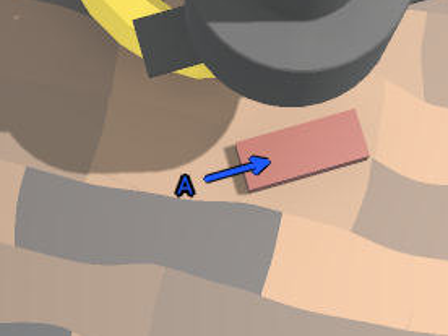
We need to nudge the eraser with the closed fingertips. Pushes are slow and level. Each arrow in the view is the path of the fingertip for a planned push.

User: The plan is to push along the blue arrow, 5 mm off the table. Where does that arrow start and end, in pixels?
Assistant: From [206, 179] to [266, 162]

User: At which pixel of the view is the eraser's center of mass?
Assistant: [301, 151]

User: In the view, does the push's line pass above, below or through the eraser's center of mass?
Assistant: Through it

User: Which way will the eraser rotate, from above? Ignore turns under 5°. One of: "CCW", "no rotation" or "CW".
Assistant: no rotation
